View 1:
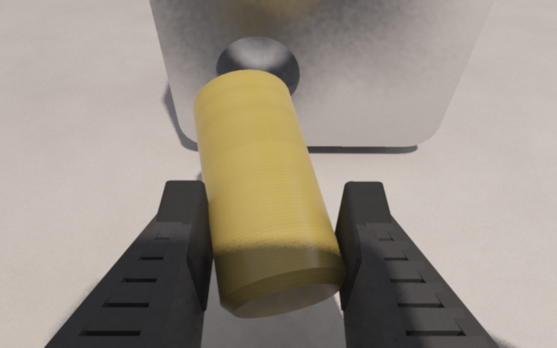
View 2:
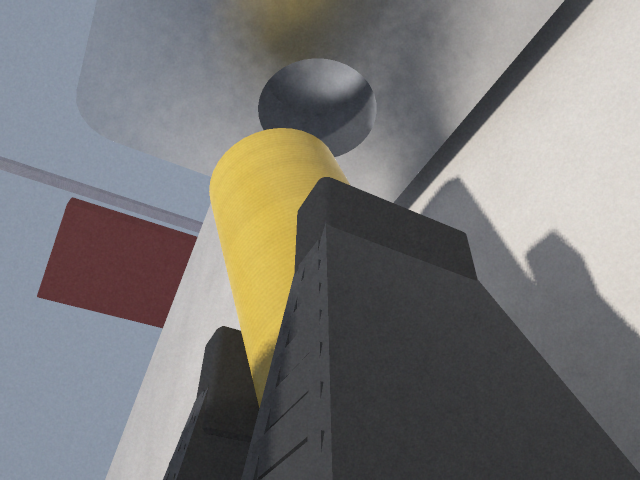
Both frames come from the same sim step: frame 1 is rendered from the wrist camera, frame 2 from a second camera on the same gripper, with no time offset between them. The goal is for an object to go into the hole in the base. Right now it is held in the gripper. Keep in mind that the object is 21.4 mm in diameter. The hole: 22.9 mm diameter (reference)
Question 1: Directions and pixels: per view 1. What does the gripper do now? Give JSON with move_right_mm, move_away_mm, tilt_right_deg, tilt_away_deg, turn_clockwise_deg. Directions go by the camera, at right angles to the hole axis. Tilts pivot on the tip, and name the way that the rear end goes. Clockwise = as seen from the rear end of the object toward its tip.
{"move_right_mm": 3.6, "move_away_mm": 6.7, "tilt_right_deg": -14, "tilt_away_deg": -10, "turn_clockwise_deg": 0}
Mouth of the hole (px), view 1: (258, 75)
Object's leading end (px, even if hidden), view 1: (241, 100)
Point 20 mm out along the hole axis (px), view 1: (255, 123)
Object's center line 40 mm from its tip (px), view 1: (281, 276)
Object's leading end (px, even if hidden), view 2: (273, 180)
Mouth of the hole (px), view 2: (317, 113)
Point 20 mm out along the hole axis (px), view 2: (318, 181)
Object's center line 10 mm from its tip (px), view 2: (287, 216)
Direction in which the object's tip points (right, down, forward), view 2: [-0.29, -0.63, 0.72]
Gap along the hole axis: 21 mm
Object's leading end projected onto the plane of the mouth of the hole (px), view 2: (277, 109)
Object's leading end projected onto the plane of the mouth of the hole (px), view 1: (246, 52)
